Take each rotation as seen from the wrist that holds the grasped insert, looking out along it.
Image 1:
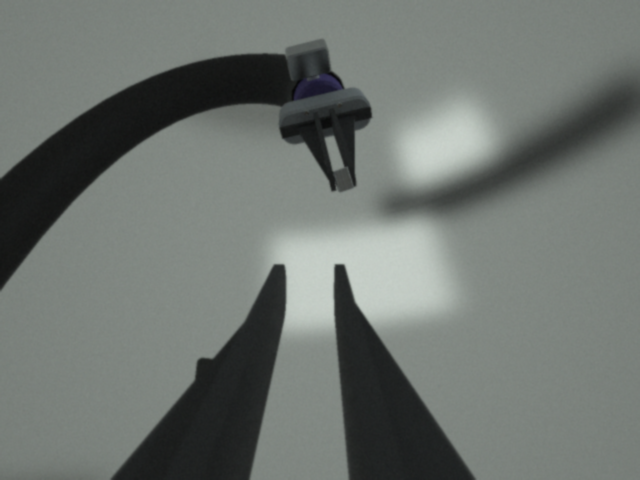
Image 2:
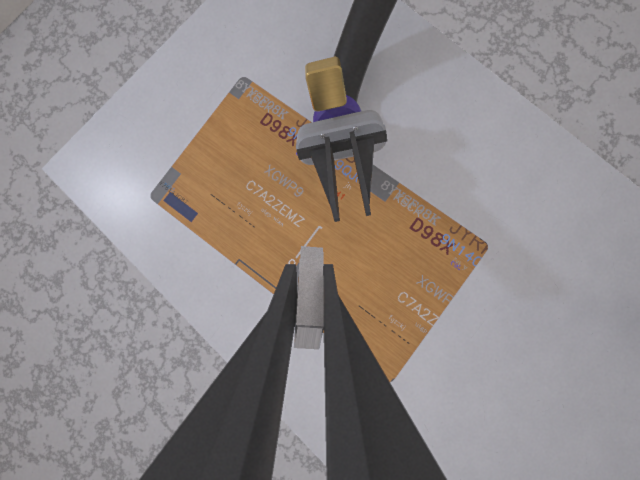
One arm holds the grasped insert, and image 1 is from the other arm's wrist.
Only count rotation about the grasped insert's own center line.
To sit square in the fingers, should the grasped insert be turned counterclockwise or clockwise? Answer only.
Counterclockwise
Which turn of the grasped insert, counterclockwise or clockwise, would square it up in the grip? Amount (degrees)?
6° counterclockwise
